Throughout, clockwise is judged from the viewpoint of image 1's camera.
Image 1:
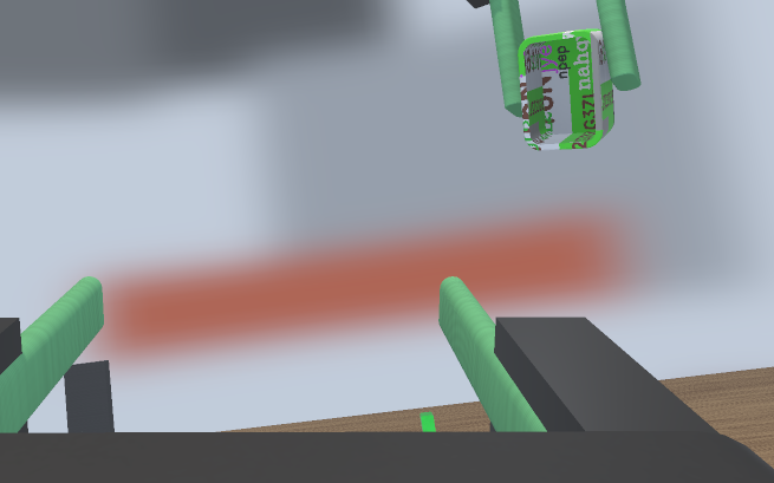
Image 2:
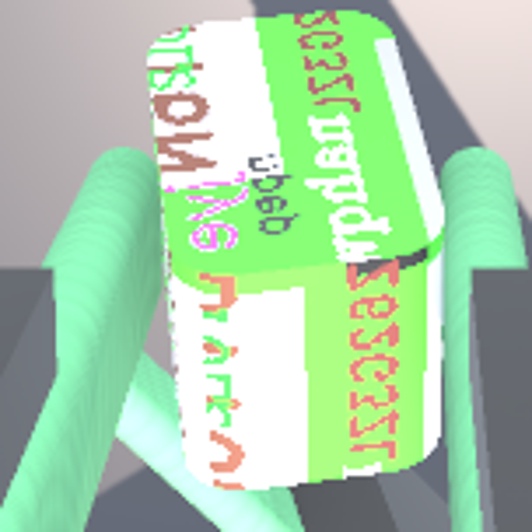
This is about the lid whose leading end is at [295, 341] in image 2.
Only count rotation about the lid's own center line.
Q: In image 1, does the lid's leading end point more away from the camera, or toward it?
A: Toward

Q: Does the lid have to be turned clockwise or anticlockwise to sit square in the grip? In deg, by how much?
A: 10 degrees anticlockwise

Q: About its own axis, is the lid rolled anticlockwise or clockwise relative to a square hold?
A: Clockwise
